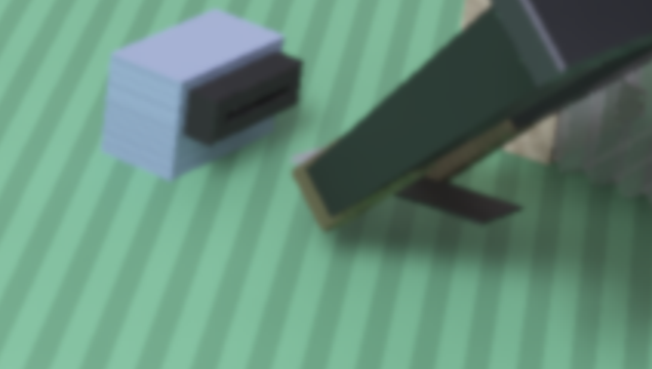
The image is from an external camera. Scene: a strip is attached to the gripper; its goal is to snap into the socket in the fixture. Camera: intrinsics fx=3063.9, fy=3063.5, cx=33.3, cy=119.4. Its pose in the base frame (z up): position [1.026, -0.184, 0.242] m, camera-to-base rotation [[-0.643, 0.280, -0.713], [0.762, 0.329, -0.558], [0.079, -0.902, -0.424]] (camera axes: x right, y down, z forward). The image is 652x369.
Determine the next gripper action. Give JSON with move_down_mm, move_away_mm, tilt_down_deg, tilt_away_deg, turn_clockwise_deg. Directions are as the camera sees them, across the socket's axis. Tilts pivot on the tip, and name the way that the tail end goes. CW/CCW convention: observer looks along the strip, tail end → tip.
{"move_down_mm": -4.3, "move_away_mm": 3.7, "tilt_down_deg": 3, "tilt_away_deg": -7, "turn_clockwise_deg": -13}
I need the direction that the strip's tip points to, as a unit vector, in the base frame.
[0.14, -0.99, 0.01]
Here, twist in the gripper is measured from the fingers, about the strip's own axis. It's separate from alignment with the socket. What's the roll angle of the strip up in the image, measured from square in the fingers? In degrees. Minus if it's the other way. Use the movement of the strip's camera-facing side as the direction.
+13
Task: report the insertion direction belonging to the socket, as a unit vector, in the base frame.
[0.00, -1.00, 0.00]
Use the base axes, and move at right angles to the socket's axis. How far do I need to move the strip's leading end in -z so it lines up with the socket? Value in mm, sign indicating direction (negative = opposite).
-2.0
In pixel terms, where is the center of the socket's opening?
(258, 103)
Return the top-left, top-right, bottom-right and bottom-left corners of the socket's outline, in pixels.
(226, 114), (291, 84), (290, 92), (226, 123)
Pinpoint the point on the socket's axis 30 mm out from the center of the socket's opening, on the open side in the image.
(396, 159)
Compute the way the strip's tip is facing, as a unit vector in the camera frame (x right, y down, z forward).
[-0.84, -0.29, 0.45]
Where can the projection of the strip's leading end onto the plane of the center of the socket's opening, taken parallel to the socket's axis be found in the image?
(240, 121)
